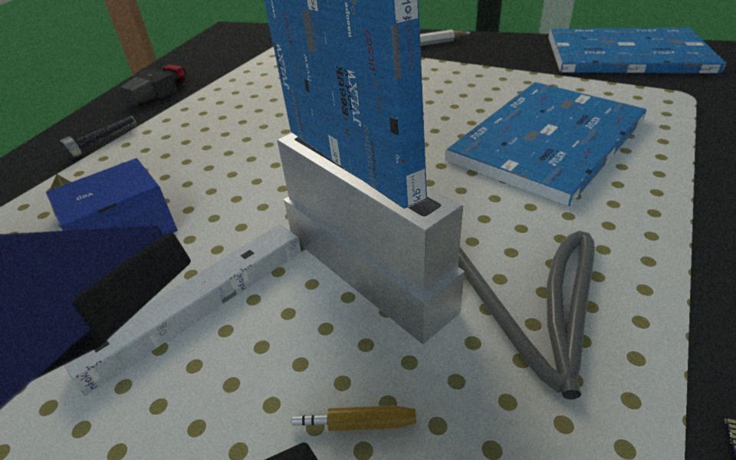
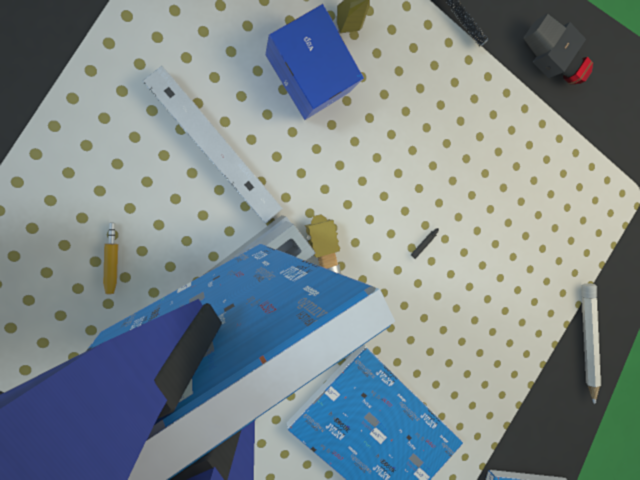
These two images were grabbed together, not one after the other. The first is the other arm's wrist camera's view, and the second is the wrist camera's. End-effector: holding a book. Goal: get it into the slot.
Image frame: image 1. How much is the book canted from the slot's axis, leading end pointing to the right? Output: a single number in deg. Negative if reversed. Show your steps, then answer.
Leading end at (348, 161)
50 mm back along its center line: (327, 15)
If it were straight, that would be at (333, 19)
The difference has a component of 5.8 px to the left
At about 3.3 px/mm, that's 5.8 / 3.3 = 1.8 mm
Its tail end leans asin(1.8 / 50) = 2° that way, so its leading end points to the right
Final answer: +2
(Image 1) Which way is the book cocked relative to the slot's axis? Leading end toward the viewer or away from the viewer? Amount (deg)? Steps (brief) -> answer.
Leading end at (348, 161)
50 mm back along its center line: (327, 15)
If it were straight, that would be at (333, 19)
The difference has a component of 6.3 px away from the viewer
At about 1.01 px/mm, that's 6.3 / 1.01 = 6.2 mm
Its tail end leans asin(6.2 / 50) = 7° that way, so its leading end points toward the viewer
Final answer: 7° toward
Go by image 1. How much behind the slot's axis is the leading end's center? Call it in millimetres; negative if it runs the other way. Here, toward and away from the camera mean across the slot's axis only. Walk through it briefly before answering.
Image 1: leading end at (348, 161), slot at (359, 168)
Image 2: leading end at (190, 293), slot at (235, 291)
Let g be the gap along the axis, d the offset away from image 1's camera, and s the offset to the right in image 1
s ≈ -4.2 mm
In image 1 it looks 2.8 mm out along the axis: 0.84 g + 0.55 d + 0.01 s = 2.8
In image 2 it looks -21.4 mm across the axis (right is positive): 1.0 d + 0.04 s = -21.4
Solving: g = 17.3 mm, d = -21.2 mm
Final answer: -21.2
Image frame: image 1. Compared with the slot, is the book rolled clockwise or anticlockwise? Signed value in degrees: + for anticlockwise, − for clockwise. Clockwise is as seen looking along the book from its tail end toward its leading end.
-10
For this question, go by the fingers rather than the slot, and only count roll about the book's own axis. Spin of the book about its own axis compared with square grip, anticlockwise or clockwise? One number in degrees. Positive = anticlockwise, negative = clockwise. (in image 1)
-1
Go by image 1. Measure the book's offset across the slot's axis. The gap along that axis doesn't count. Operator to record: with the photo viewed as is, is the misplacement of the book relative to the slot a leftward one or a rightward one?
Leftward
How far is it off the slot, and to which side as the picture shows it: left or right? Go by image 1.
4.2 mm to the left
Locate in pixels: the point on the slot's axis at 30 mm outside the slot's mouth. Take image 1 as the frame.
(353, 102)
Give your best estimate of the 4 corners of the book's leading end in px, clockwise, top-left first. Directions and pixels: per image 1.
(292, 133), (308, 128), (425, 201), (405, 209)
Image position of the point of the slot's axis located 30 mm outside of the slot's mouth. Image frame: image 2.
(235, 307)
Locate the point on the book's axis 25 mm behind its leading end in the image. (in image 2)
(190, 304)
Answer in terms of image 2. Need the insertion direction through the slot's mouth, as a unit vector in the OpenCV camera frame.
[-0.21, -0.10, 0.97]
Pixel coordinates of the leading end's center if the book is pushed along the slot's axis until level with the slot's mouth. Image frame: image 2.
(194, 285)
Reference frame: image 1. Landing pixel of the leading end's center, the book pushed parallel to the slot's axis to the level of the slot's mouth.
(351, 199)
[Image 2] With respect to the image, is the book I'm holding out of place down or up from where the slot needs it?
up
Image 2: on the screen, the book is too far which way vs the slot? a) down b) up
b
